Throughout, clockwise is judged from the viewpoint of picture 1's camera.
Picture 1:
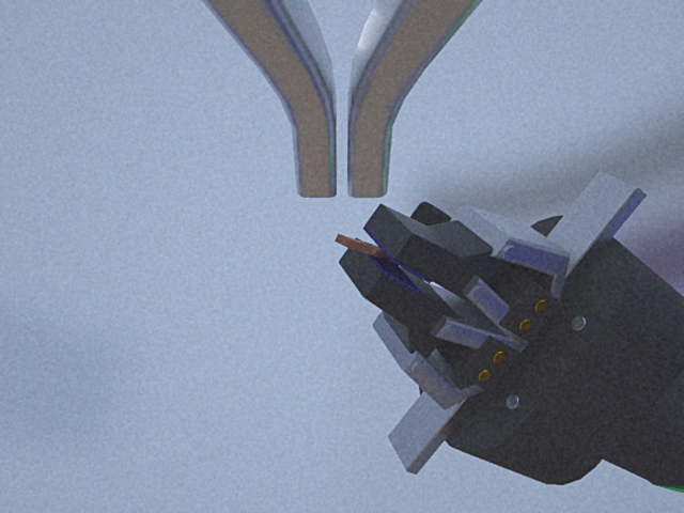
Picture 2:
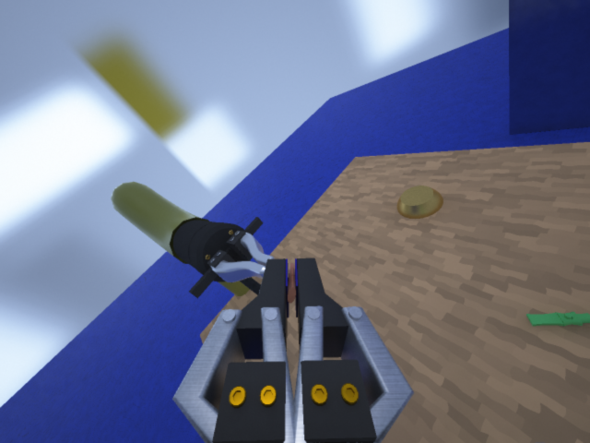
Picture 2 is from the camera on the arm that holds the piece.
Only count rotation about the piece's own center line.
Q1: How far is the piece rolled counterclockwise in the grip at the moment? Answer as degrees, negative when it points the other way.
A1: 13

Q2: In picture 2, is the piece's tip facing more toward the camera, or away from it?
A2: Away
